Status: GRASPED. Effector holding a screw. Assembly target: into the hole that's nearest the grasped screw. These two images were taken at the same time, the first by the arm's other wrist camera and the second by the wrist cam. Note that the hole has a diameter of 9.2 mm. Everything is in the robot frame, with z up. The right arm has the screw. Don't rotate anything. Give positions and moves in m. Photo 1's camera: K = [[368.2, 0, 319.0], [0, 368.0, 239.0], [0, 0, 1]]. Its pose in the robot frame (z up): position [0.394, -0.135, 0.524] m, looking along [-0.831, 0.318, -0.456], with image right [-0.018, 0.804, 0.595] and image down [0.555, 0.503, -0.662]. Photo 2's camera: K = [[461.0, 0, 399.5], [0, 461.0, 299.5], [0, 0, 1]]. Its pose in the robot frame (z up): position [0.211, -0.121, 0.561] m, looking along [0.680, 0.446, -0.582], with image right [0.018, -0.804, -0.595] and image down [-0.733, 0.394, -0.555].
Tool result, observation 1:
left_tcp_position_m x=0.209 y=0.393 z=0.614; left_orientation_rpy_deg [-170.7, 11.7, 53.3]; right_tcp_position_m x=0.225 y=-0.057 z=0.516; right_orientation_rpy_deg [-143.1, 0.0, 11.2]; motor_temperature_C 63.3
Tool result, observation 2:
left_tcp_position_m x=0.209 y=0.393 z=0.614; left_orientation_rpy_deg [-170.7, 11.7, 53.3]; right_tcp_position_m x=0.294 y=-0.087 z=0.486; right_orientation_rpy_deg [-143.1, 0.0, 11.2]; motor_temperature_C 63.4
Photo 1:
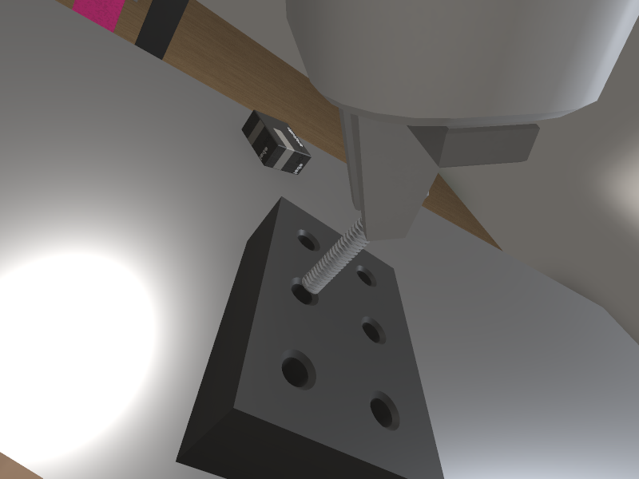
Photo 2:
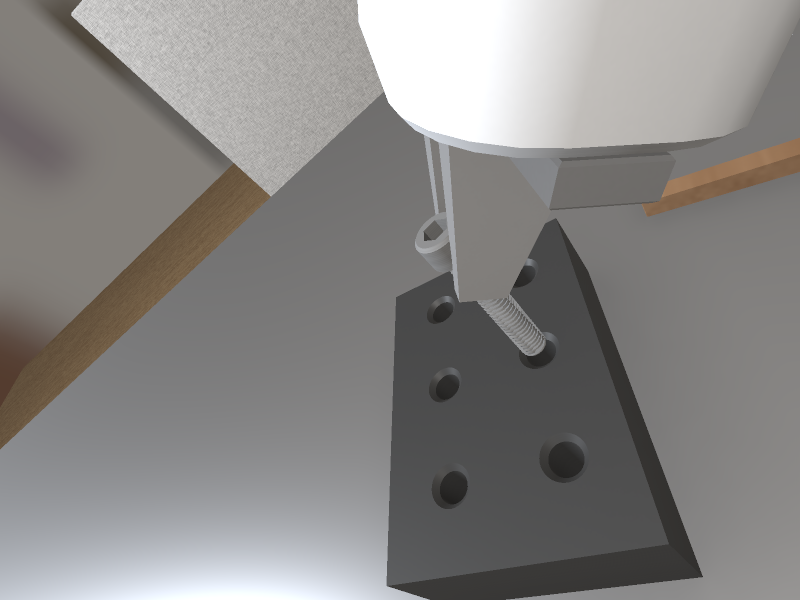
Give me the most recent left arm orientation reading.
[-170.7, 11.7, 53.3]
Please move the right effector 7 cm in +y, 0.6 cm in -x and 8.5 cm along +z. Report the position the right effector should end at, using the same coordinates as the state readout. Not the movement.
x=0.288 y=-0.017 z=0.571
